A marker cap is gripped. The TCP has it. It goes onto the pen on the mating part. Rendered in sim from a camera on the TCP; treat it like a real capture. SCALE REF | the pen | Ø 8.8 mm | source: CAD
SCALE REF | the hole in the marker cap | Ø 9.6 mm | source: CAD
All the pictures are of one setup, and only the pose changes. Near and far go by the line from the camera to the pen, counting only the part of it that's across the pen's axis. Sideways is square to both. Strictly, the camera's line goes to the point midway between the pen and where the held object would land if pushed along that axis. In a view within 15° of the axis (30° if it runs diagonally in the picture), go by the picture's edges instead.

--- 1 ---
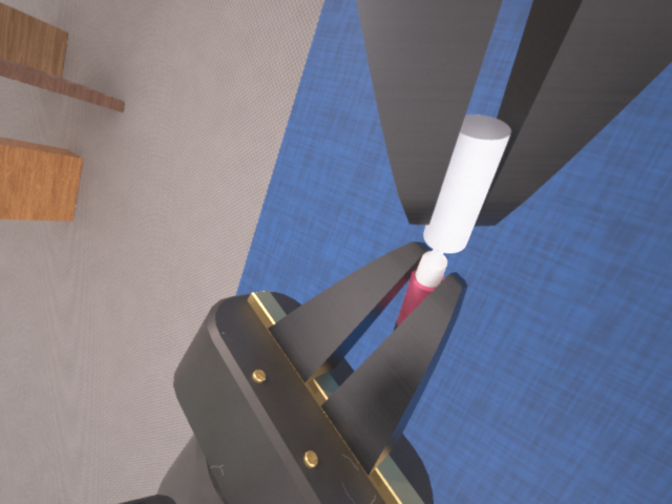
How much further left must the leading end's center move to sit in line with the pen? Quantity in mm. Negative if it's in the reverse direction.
0.4

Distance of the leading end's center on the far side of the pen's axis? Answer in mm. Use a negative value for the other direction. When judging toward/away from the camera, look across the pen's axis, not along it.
-1.5
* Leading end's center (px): x=444, y=238
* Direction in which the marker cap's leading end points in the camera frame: [-0.01, 0.69, 0.72]

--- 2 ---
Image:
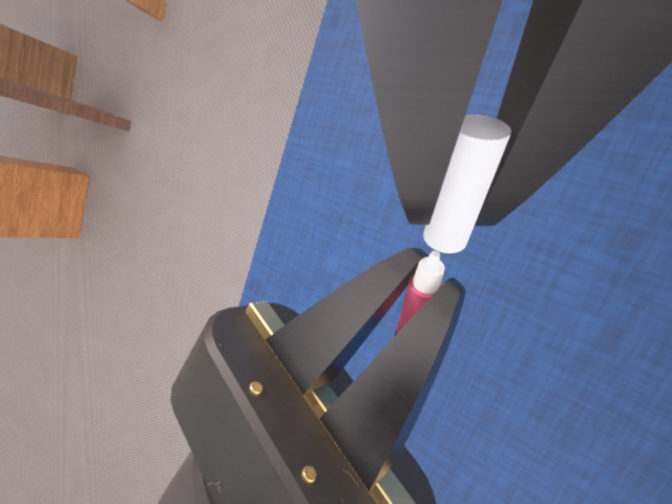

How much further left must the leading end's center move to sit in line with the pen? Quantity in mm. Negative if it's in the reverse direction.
1.1

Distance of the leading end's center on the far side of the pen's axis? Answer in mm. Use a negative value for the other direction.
1.1
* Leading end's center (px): x=444, y=238
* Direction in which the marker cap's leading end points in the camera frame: [-0.01, 0.69, 0.72]

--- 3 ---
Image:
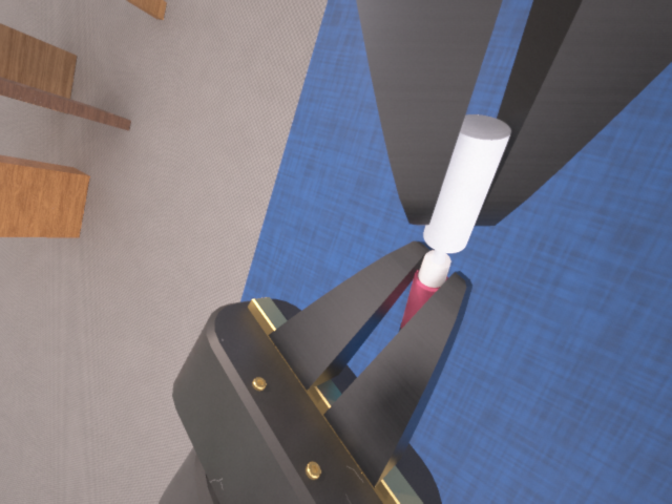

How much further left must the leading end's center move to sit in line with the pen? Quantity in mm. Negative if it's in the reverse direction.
0.0

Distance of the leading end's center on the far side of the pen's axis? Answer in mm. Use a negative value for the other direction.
0.0
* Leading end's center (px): x=444, y=238
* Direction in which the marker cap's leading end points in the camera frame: [-0.01, 0.69, 0.72]

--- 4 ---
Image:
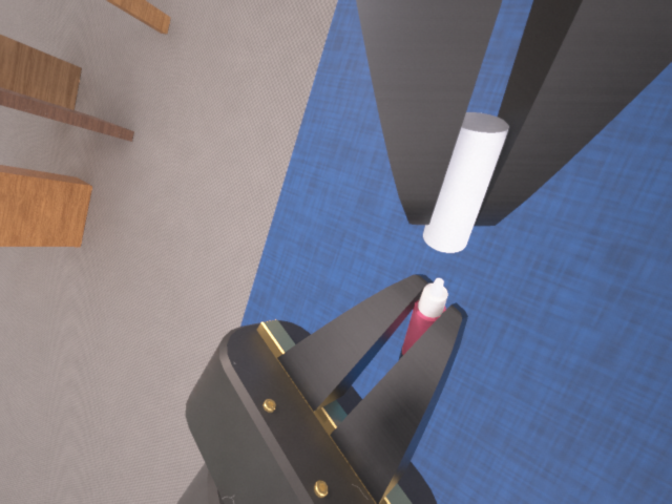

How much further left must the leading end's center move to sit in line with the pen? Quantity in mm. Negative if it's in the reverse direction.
-2.5
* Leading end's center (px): x=444, y=239
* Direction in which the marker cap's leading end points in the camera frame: [-0.02, 0.75, 0.66]

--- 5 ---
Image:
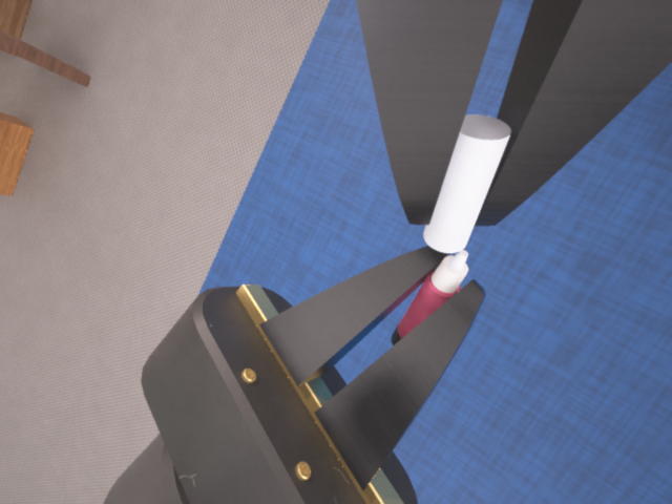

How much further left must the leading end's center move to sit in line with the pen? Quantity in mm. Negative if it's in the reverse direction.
-6.8
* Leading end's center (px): x=444, y=238
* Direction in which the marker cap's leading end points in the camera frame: [-0.01, 0.69, 0.72]

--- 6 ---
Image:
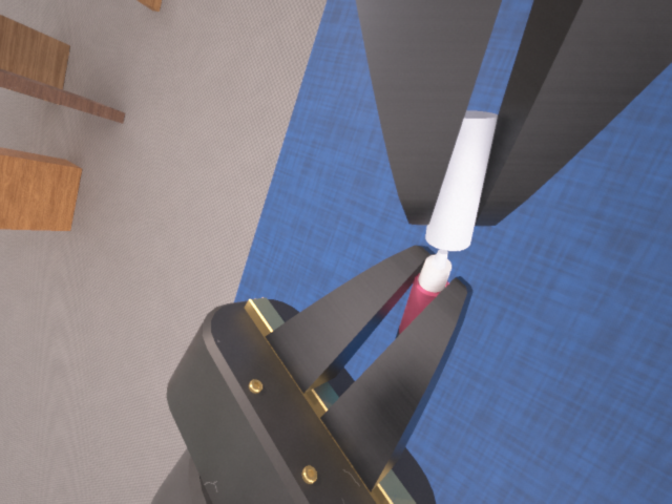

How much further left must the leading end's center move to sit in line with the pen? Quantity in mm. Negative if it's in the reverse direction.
0.0

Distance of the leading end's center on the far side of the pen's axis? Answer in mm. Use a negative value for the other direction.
0.0
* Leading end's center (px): x=447, y=240
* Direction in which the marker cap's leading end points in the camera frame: [0.01, 0.86, 0.51]

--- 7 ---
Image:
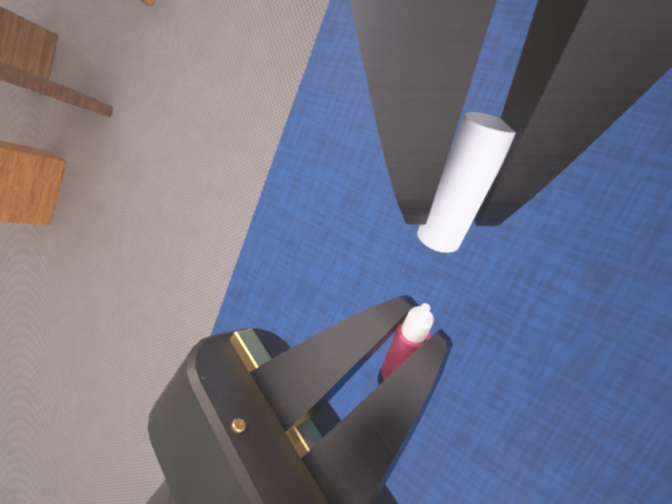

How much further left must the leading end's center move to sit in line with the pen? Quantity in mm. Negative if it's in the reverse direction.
-4.7

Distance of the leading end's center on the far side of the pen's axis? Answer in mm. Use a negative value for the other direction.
9.4
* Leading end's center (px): x=437, y=239
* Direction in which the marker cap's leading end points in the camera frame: [-0.17, 0.76, 0.62]
